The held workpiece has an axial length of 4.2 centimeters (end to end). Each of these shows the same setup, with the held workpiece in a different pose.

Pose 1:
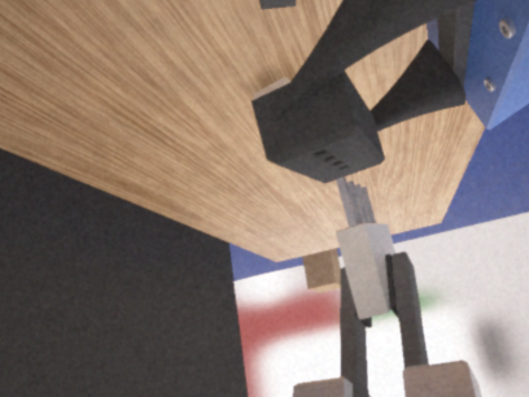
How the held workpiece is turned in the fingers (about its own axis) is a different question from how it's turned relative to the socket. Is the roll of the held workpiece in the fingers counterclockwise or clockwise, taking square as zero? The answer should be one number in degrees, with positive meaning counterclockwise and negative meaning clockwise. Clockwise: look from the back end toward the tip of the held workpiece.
0.0

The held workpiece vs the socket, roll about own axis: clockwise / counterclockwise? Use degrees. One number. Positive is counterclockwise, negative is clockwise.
2.2

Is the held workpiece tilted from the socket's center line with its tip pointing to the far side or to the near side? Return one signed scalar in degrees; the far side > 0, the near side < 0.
0.0

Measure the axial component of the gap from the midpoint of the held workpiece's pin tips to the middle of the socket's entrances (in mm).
9.6 mm

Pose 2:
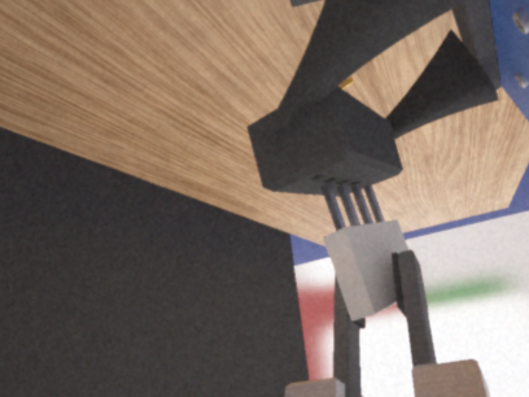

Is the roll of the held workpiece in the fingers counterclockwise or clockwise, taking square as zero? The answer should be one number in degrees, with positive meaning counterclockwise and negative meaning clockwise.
18.3

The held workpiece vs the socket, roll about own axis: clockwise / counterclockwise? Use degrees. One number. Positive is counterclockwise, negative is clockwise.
9.1

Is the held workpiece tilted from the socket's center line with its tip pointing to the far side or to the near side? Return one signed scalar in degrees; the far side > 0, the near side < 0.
3.1

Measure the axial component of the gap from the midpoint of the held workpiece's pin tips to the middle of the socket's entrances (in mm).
1.2 mm
